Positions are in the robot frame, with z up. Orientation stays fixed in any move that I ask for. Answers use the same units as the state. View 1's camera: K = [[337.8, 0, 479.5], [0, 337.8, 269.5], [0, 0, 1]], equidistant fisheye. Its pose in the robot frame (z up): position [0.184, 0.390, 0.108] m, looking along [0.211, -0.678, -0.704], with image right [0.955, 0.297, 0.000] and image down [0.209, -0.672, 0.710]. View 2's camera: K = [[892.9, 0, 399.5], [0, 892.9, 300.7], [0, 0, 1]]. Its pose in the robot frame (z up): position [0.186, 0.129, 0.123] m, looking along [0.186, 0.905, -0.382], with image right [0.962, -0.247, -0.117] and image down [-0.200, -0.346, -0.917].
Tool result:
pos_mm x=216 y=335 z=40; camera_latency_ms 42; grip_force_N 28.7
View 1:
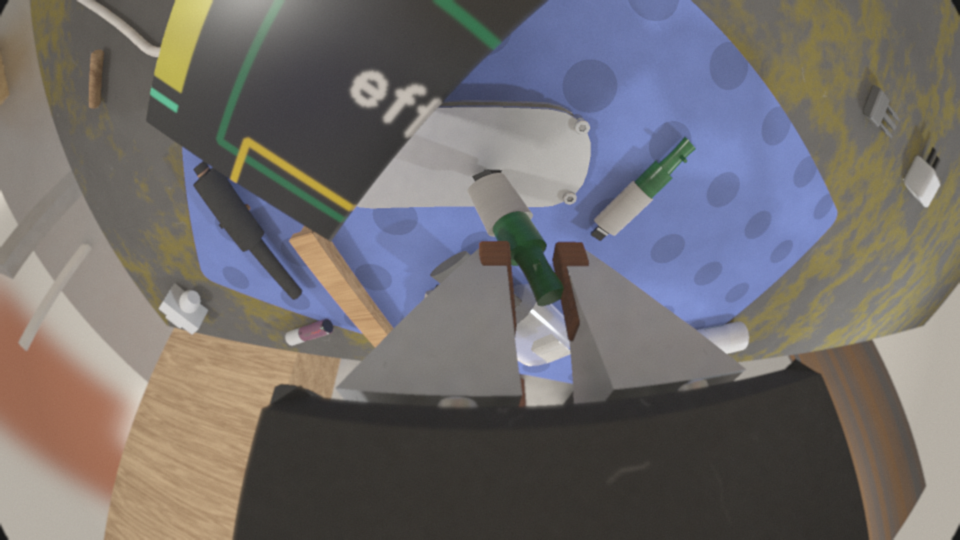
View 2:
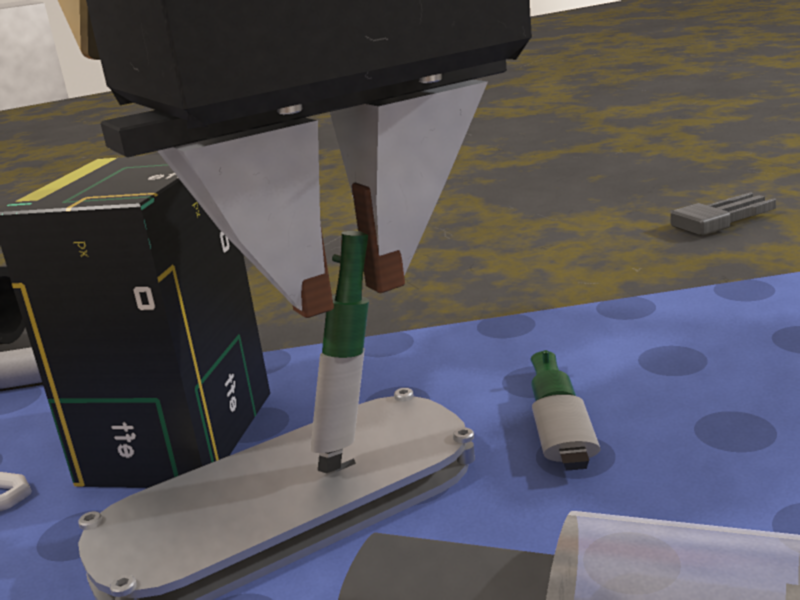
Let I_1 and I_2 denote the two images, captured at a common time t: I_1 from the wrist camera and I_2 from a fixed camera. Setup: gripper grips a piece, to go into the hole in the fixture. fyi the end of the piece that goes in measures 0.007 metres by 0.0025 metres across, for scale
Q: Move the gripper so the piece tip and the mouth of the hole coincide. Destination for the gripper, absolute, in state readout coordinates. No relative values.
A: x=220 y=337 z=39
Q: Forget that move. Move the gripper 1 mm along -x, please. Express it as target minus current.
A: x=-1 y=0 z=0
